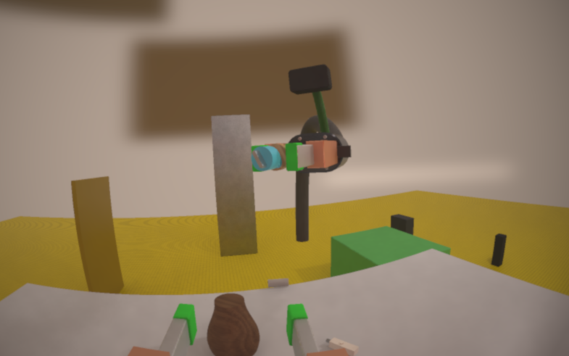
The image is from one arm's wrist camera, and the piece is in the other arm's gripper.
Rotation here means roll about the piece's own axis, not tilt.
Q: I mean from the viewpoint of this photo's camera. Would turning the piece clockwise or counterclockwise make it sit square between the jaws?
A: Clockwise

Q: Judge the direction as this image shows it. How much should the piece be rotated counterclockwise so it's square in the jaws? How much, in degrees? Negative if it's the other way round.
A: -28
